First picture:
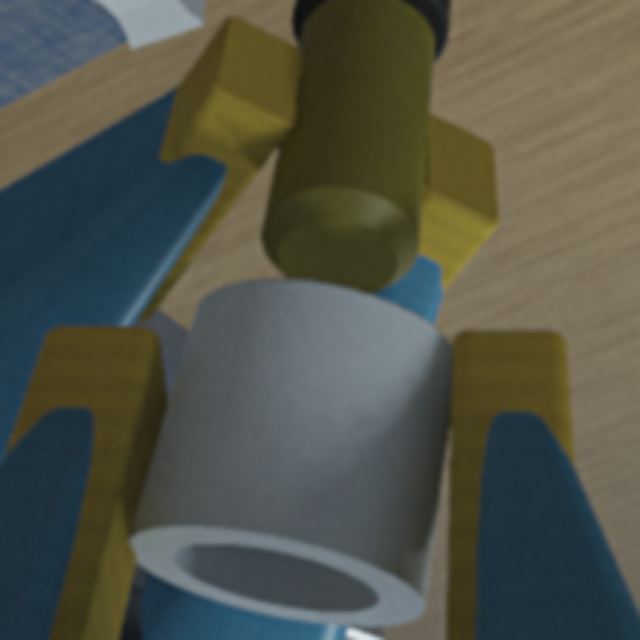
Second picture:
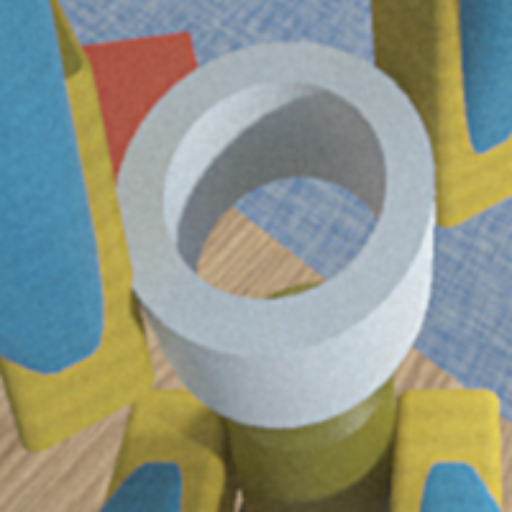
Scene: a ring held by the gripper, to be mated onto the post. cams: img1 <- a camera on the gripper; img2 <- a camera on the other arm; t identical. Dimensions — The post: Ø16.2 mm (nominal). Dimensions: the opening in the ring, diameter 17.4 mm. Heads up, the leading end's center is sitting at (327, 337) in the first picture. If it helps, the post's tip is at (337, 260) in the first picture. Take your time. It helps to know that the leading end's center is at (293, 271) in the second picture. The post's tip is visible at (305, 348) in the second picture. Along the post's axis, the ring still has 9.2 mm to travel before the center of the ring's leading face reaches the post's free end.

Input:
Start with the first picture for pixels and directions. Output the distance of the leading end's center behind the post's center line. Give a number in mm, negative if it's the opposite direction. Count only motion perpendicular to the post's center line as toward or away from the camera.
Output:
-1.7
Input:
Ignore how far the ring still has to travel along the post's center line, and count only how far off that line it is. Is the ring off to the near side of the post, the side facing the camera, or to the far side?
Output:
near
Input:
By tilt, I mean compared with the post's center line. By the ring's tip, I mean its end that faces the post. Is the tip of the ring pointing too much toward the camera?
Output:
Yes
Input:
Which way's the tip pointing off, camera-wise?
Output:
Toward the camera.
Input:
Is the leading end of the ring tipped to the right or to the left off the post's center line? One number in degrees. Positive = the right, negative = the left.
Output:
4
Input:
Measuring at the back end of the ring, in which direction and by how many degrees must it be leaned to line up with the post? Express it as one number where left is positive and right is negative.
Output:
-4°
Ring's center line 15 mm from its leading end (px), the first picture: (286, 528)
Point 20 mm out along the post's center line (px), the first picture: (307, 470)
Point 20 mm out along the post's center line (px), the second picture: (289, 207)
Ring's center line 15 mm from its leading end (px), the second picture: (280, 201)
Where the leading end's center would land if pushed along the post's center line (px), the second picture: (300, 332)
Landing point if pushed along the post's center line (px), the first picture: (339, 249)
